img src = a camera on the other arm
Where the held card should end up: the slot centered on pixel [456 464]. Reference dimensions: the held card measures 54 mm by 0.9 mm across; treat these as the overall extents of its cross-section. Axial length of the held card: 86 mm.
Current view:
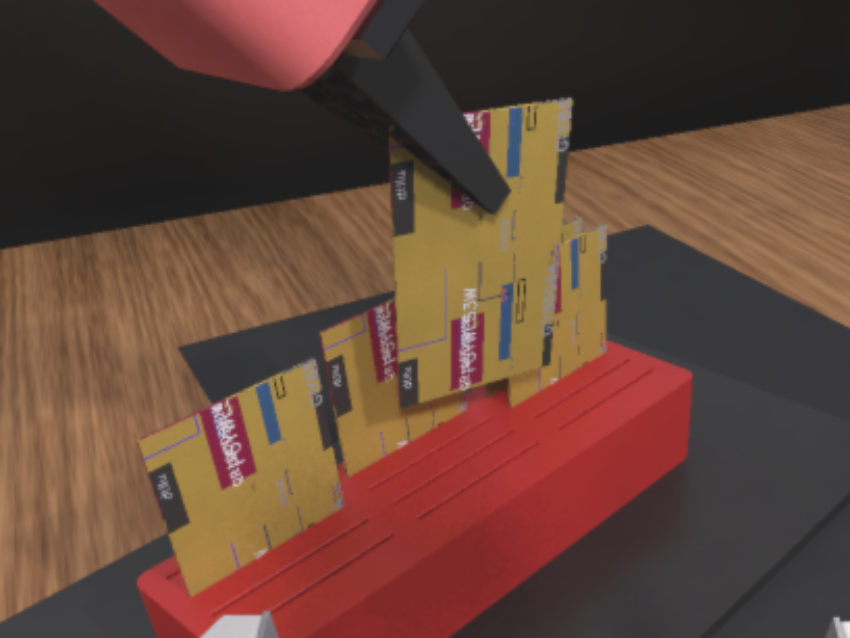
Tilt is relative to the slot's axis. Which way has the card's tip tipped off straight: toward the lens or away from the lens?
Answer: Away from the lens, by 5°.
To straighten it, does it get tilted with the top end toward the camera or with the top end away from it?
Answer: Top away
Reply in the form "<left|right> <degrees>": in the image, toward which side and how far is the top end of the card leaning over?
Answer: right 5
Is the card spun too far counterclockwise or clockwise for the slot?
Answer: Clockwise
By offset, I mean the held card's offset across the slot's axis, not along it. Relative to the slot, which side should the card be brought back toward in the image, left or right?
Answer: Left
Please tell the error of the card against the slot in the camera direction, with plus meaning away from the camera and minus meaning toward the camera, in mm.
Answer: +3.9 mm
